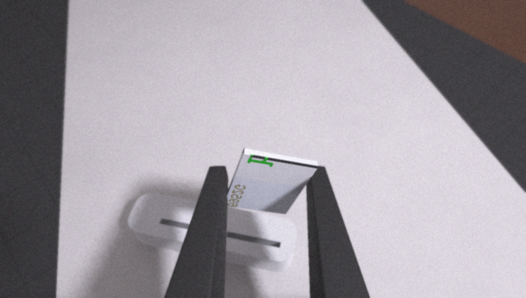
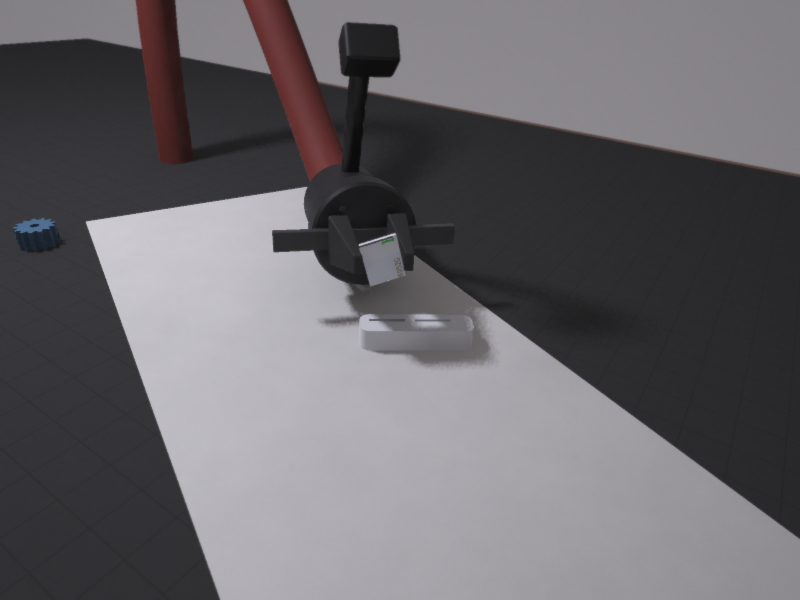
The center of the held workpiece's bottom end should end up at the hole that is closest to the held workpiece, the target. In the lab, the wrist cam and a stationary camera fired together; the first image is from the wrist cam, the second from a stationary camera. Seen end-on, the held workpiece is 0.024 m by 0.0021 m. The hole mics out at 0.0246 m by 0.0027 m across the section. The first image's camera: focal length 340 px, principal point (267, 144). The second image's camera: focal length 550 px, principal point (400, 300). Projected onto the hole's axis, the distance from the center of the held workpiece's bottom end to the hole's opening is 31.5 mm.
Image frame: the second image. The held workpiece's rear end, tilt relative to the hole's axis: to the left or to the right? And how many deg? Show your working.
Lower end at (387, 280)
30 mm back along its center line: (377, 242)
If it were straight, that would be at (389, 238)
The difference has a component of 11.4 px to the left
At about 1.61 px/mm, that's 11.4 / 1.61 = 7.1 mm
Its rear end leans asin(7.1 / 30) = 14° that way, so its lower end points to the right
Final answer: left, 14°
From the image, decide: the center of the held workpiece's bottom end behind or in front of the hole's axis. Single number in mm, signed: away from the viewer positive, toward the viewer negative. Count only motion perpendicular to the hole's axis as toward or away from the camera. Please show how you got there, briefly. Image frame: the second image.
The second image: lower end at (387, 280), hole at (387, 320)
The first image: lower end at (255, 208), hole at (253, 239)
Let g be the gap along the axis, d the offset away from the second image's camera, and s the offset to the right in the second image
s ≈ -0.8 mm
In the second image it looks 26.0 mm out along the axis: 0.83 g + 0.55 d = 26.0
In the first image it looks 11.4 mm out along the axis: 0.35 g - 0.89 d + 0.28 s = 11.4
Solving: g = 31.7 mm, d = -0.6 mm
Final answer: -0.6
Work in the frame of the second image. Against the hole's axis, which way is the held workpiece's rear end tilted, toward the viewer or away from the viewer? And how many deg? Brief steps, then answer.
Lower end at (387, 280)
30 mm back along its center line: (377, 242)
If it were straight, that would be at (389, 238)
The difference has a component of 2.7 px toward the viewer
At about 0.7 px/mm, that's 2.7 / 0.7 = 3.9 mm
Its rear end leans asin(3.9 / 30) = 7° that way, so its lower end points away from the viewer
Final answer: toward, 7°
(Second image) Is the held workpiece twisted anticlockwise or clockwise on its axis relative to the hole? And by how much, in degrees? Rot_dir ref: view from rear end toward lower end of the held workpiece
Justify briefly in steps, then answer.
Across its lower end, its midline runs from (370, 285) to (405, 274)
Matched to the hole, that would run from (369, 283) to (405, 276)
So it's rolled about 11° anticlockwise
Final answer: anticlockwise, 11°
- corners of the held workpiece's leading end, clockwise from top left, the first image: (223, 201), (285, 209), (285, 214), (223, 206)
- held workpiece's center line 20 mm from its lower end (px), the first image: (270, 178)
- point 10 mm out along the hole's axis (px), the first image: (253, 230)
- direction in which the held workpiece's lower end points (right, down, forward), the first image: [-0.28, 0.62, 0.73]
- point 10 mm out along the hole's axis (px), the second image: (387, 307)
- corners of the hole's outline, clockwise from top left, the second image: (369, 318), (404, 319), (405, 321), (369, 321)
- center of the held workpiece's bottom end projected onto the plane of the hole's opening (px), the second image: (385, 320)
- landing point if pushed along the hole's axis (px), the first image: (255, 239)
